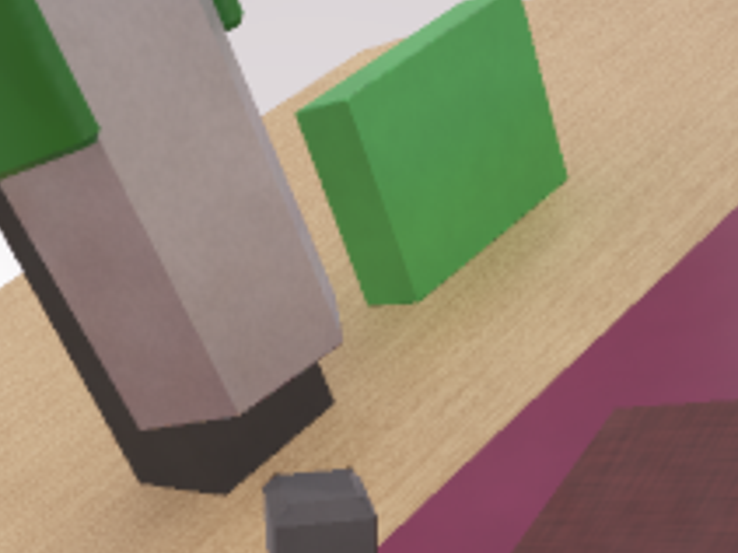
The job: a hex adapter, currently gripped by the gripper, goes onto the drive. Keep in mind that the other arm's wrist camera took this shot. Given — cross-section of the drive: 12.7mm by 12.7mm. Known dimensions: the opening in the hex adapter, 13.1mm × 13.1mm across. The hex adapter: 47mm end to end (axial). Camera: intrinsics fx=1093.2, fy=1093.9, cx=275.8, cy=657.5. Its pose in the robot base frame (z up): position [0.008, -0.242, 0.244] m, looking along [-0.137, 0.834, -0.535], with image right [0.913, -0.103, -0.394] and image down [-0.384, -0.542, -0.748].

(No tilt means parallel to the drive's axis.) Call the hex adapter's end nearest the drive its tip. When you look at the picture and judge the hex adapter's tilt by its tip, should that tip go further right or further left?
The tip should go further left.
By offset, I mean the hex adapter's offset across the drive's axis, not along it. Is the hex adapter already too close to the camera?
No
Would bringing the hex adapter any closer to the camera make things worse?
No
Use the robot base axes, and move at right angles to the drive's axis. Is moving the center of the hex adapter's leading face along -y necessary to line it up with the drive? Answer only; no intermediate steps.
Yes
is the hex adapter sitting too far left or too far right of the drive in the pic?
too far left
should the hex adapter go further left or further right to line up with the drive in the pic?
further right
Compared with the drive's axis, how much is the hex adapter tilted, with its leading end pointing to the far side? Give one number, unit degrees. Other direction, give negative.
4.6
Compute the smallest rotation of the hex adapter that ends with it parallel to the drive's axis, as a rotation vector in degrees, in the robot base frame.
[-2, 22, 1]
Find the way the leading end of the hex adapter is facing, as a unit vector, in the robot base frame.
[0.02, 0.04, -1.00]
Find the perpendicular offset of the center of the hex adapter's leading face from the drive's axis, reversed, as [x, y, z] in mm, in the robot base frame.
[7.2, -13.3, -2.7]
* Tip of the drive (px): [317, 485]
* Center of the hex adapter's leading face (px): [240, 362]
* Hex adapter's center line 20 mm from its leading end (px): [167, 213]
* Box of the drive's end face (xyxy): [270, 465, 367, 507]
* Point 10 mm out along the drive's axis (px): [315, 407]
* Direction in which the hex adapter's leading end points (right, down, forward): [0.41, 0.72, 0.57]
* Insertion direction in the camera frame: [0.05, 0.83, 0.55]
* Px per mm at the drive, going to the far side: 3.4
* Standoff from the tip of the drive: 11.7 mm
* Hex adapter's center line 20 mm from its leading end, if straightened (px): [229, 194]
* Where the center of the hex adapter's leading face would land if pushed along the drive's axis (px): [246, 449]
